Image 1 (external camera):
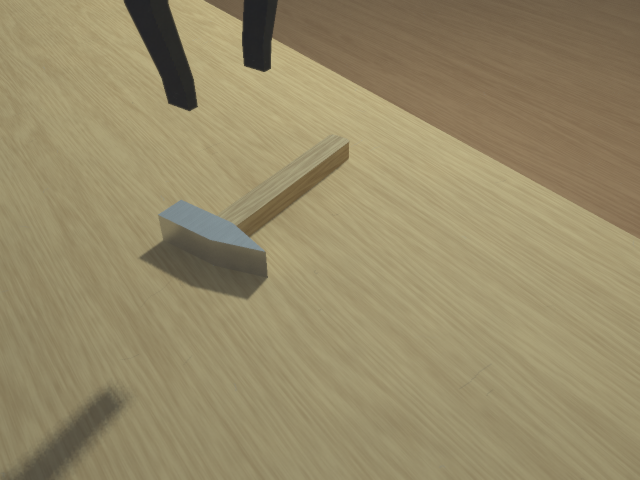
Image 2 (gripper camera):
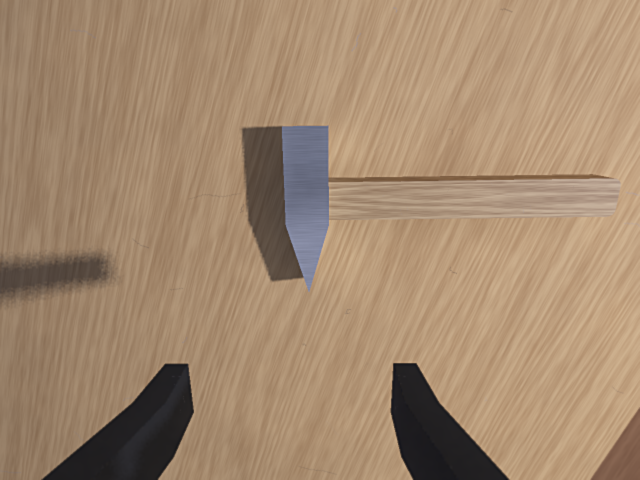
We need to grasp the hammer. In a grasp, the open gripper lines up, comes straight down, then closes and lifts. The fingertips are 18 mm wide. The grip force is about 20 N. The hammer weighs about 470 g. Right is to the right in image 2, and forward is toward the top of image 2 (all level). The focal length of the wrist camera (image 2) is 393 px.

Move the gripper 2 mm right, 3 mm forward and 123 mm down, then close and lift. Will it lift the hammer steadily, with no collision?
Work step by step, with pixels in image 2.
Open fingertips: (259, 252) and (361, 252)
Their height above the table: 29 mm
Way in: clear.
Between the pads: nothing. They close 3 mm short of it.
Answer: No

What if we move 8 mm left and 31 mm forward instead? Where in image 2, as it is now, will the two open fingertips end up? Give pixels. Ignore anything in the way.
(153, 297) and (369, 297)
